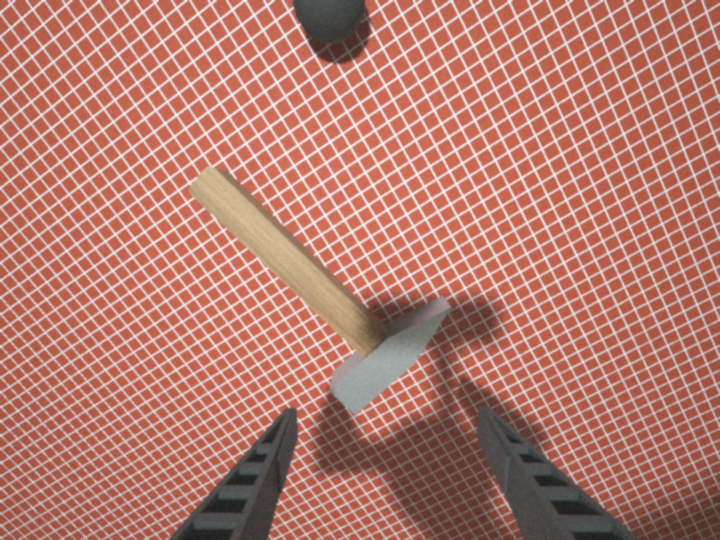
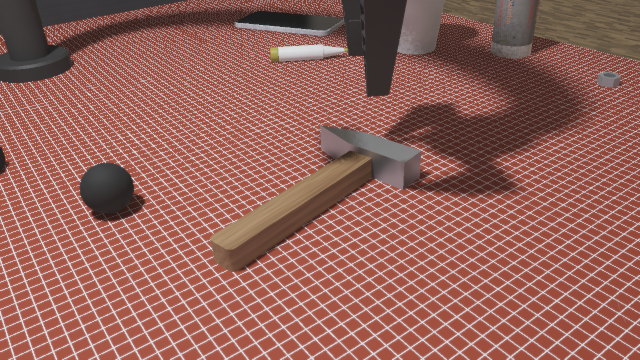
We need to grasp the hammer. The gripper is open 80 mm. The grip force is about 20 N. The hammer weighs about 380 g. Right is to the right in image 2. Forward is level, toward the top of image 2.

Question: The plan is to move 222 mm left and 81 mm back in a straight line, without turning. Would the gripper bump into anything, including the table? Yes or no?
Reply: No
